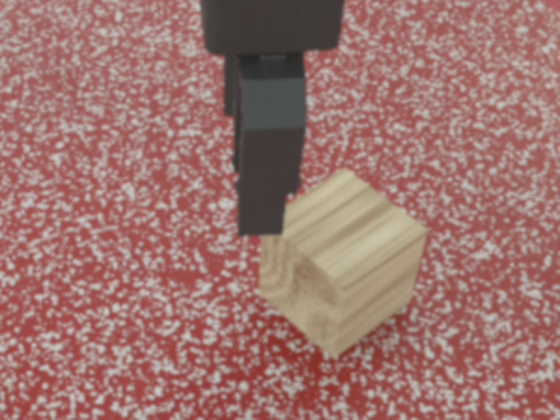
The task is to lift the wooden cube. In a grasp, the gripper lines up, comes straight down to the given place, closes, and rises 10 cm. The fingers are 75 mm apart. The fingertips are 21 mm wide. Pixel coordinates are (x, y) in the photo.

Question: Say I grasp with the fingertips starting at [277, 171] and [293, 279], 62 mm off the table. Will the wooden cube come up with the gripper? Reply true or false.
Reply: false
